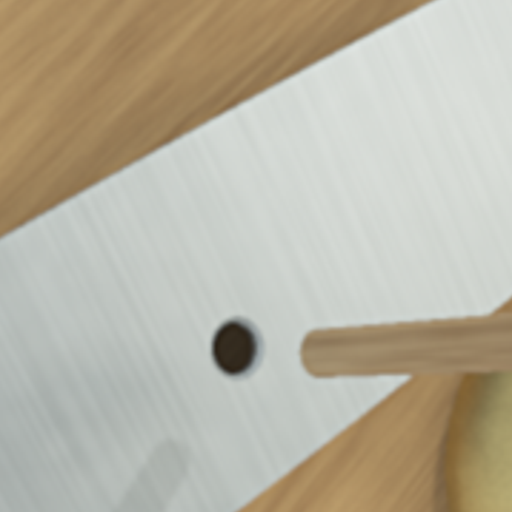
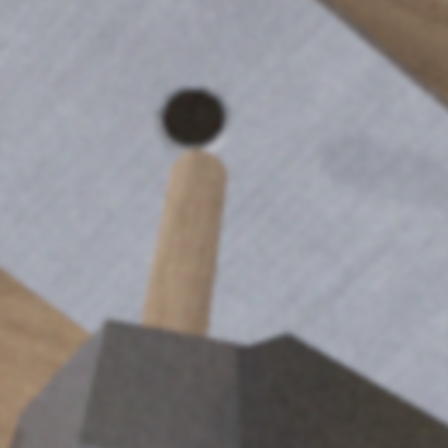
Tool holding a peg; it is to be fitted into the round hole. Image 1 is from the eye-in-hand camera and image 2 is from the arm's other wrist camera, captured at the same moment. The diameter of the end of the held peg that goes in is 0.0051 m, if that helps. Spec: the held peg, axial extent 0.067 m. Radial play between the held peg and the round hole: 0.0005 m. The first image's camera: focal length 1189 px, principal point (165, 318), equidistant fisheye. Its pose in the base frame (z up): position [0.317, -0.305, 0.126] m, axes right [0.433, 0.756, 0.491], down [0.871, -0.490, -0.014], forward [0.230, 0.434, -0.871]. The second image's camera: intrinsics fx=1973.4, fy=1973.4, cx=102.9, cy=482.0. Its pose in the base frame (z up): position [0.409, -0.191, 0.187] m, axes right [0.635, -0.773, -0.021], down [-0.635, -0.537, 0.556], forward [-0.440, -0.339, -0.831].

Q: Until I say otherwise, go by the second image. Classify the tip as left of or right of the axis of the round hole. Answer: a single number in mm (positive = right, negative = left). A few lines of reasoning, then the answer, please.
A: Tip at (198, 177), round hole at (194, 122)
Gap along the axis ≈ 14.1 mm
Pushed straight in, it lands at (195, 113)
Its miss has a component of 1.8 px right
Scale that way ≈ 10.62 px/mm
Offset = 1.8 / 10.62 = 0.2 mm
So: 0.2
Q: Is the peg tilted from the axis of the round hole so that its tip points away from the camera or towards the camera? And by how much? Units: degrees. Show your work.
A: Tip at (198, 177)
30 mm back along its center line: (175, 321)
If it were straight, that would be at (206, 347)
The difference has a component of 26.3 px towards the camera
At about 11.58 px/mm, that's 26.3 / 11.58 = 2.3 mm
Its tail end leans asin(2.3 / 30) = 4° that way, so its tip points away from the camera
So: away, 4°
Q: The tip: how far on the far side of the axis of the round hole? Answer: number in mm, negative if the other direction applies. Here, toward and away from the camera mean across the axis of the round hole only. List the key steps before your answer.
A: The second image: tip at (198, 177), round hole at (194, 122)
The first image: tip at (318, 353), round hole at (237, 348)
Let g be the gap along the axis, d the offset away from the second image's camera, and s the offset to the right in the second image
s ≈ 0.2 mm
In the second image it looks 4.8 mm out along the axis: 0.4 g + 0.92 d = 4.8
In the first image it looks 8.3 mm out along the axis: 0.54 g - 0.81 d - 0.23 s = 8.3
Solving: g = 14.1 mm, d = -0.9 mm
So: -0.9
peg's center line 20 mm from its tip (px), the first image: (465, 344)
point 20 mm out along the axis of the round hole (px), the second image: (198, 216)
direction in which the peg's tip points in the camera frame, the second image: [0.10, -0.49, 0.86]
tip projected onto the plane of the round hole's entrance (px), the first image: (243, 352)
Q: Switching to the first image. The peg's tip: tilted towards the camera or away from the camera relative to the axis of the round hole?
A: towards
